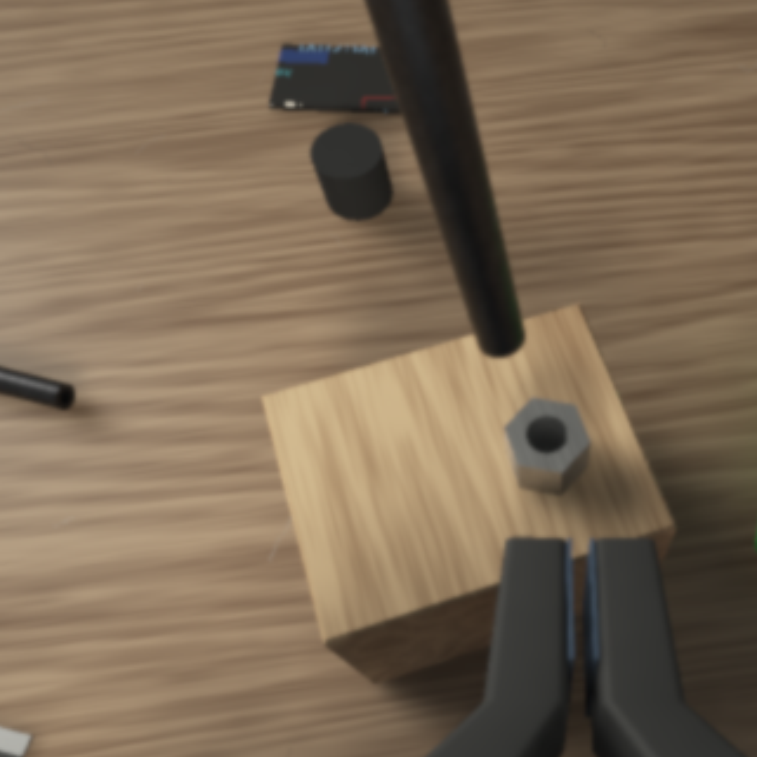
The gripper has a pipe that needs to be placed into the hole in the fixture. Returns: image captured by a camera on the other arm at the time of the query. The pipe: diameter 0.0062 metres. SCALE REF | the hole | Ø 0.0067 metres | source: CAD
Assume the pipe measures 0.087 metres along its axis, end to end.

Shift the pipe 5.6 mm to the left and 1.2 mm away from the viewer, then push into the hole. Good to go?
Not yet. That move goes the wrong way. Swing the pipe's tail end 6.3 degrees to the right and 3.4 degrees toward the viewer, pivoting on its tip. Shift the pipe 5.6 mm to the right and 1.2 mm away from the viewer. Then slide it straight in.
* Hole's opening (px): (547, 434)
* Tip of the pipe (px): (501, 337)
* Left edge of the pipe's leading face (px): (476, 340)
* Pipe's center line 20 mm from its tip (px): (467, 215)
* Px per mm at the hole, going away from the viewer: 5.7
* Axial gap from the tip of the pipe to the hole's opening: 29.0 mm
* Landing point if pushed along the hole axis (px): (511, 443)
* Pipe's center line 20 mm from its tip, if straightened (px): (489, 222)
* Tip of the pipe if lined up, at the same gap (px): (546, 327)
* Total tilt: 7.2 degrees
